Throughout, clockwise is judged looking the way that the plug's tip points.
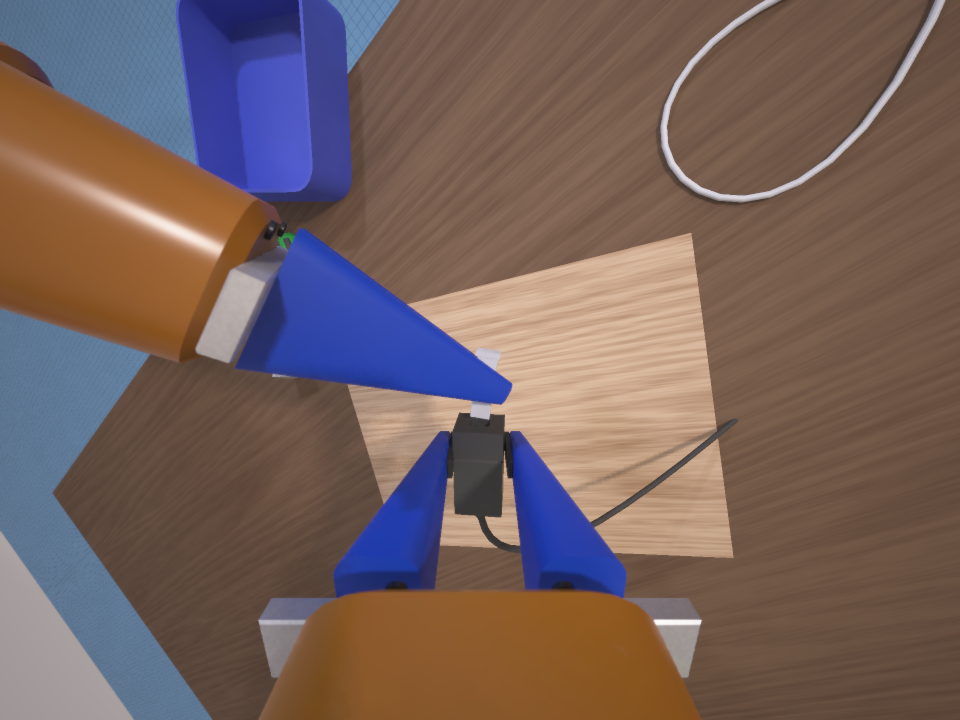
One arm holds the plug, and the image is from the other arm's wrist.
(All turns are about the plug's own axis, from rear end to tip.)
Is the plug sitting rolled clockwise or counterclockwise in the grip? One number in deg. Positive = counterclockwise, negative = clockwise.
-30

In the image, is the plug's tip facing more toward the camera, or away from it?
Away
